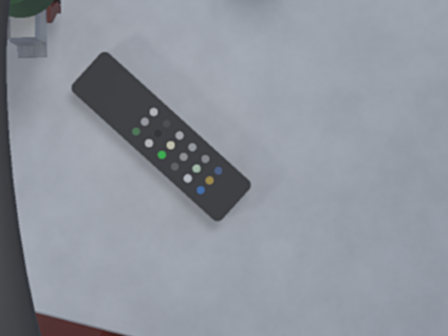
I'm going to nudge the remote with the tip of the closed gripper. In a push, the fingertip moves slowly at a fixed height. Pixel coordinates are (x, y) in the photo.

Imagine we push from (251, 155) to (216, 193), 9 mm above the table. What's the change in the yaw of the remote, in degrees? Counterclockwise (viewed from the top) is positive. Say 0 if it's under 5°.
-21
